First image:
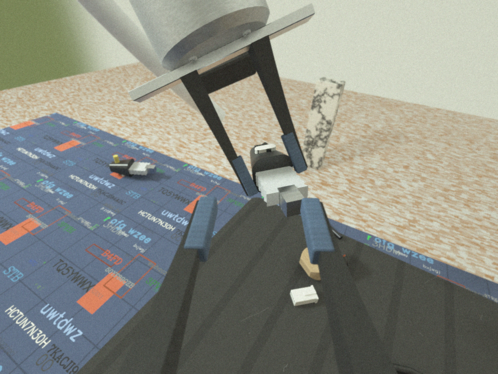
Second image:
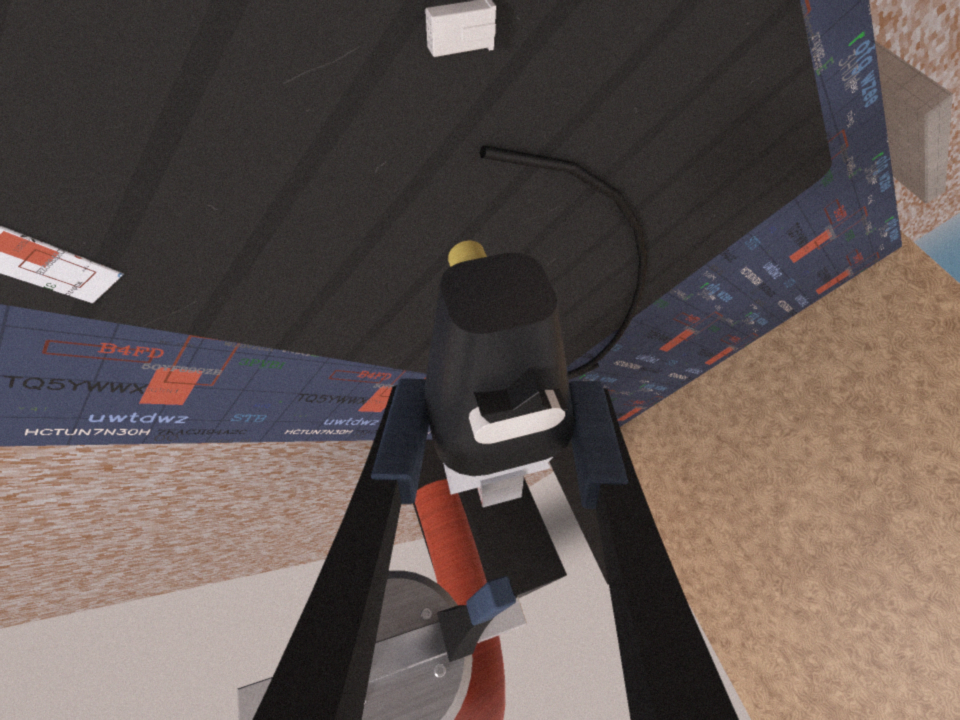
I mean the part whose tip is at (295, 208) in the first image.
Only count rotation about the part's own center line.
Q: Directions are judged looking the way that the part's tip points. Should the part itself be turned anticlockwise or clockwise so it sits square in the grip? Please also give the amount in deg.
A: 17 degrees clockwise

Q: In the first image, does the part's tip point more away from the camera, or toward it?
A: Toward

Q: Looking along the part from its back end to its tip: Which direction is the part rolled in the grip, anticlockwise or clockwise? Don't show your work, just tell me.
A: Anticlockwise

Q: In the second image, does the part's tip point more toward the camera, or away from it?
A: Away

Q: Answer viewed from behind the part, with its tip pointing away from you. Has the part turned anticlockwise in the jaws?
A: Yes
